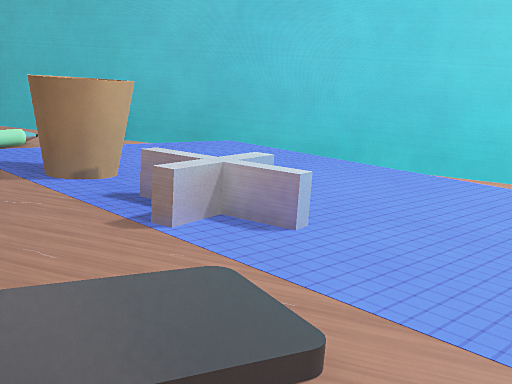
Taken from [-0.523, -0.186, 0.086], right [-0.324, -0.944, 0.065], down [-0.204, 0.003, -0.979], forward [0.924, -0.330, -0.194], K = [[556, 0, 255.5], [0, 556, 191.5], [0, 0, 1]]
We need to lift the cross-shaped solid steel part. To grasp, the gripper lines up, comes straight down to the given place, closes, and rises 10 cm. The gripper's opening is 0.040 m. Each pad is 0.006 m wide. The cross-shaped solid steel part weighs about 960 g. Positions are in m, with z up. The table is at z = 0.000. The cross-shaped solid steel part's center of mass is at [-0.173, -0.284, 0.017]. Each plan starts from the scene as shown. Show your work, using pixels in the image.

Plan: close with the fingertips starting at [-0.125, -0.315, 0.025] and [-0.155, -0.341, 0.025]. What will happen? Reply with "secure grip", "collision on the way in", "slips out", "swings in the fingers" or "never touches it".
Open fingertips: [241, 161] and [288, 168]
Their height above the table: 0.025 m
Way in: clear.
The fingers overlap it by 0.009 m from their tips.
Width at the pads: 0.016 m
Once gripped, the pads press on it head-on.
Weight: about 960 g
Center of mass: [219, 184], 0.055 m horizontally from the middle of where it's gripped
That's more twist than the pads can resist.
Answer: swings in the fingers

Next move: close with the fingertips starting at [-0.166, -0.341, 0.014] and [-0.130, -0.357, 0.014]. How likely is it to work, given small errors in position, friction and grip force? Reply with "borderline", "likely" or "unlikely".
Open fingertips: [293, 186] and [294, 177]
Their height above the table: 0.014 m
Way in: clear.
Between the pads: nothing. They close 0.013 m to the side of it.
Answer: unlikely
